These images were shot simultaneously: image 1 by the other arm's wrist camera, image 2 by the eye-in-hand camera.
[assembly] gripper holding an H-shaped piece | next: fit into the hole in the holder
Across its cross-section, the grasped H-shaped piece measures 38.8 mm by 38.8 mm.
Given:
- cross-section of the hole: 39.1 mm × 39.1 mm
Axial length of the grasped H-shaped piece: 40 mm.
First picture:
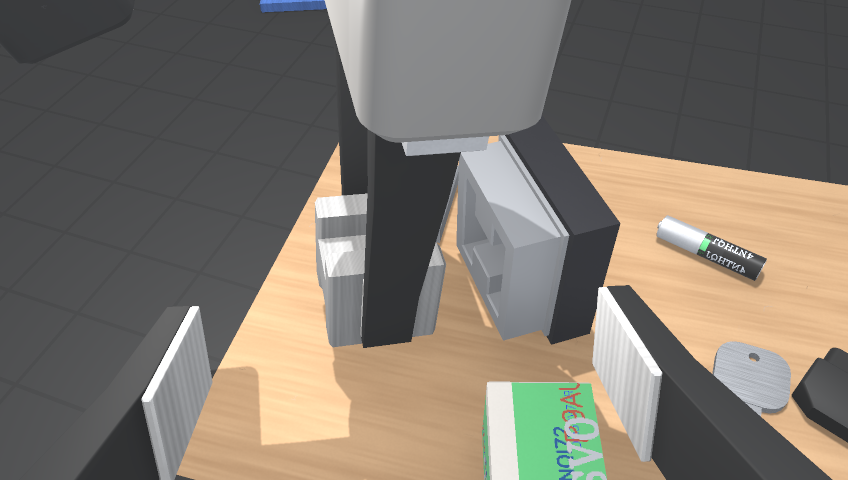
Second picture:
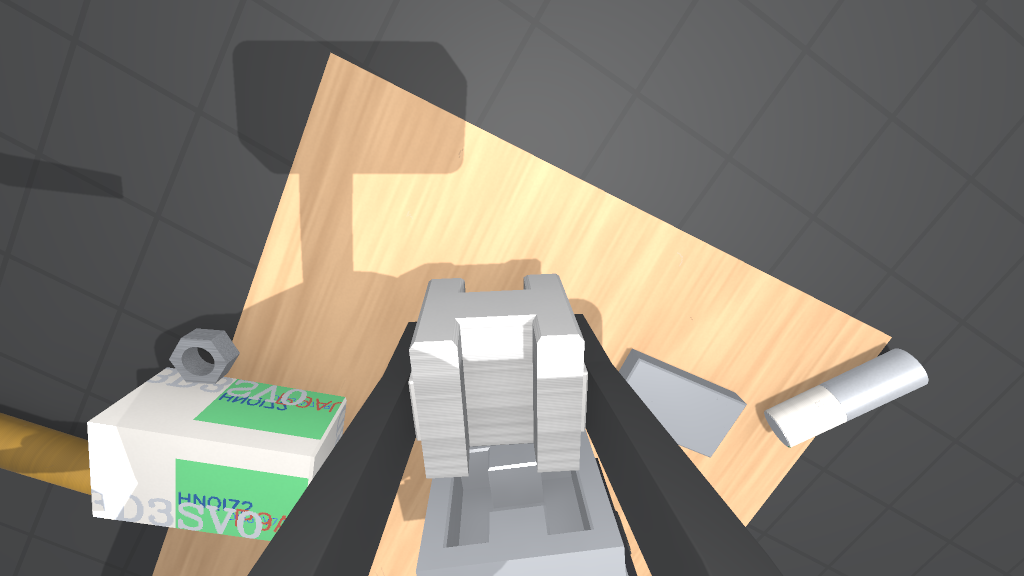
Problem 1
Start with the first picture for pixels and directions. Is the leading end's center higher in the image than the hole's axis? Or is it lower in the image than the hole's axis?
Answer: lower
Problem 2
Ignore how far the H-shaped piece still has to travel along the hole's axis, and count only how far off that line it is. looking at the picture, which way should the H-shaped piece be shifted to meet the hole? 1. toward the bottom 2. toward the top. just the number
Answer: 2
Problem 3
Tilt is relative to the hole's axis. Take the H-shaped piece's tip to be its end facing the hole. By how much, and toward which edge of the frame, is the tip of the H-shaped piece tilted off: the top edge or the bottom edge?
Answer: 8° toward the bottom edge
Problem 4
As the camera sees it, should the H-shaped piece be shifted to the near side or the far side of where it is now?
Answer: the far side
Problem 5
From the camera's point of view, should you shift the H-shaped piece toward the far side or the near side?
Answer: The far side
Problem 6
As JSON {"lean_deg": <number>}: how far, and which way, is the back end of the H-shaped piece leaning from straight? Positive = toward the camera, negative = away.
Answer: {"lean_deg": 2}
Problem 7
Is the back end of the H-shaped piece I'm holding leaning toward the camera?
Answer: Yes.
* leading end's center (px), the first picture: (428, 261)
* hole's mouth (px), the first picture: (481, 246)
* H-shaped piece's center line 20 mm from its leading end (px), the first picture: (376, 267)
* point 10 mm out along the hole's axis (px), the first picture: (456, 252)
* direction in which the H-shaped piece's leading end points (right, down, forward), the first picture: [0.97, -0.10, 0.21]
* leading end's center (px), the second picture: (500, 426)
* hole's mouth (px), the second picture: (514, 485)
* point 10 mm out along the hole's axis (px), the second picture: (510, 458)
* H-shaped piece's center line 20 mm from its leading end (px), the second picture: (498, 368)
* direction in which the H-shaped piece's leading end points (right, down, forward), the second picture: [0.03, 0.92, 0.40]
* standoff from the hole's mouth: 0.0218 m
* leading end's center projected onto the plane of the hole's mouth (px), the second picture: (509, 487)
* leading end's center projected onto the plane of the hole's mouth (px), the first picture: (482, 247)
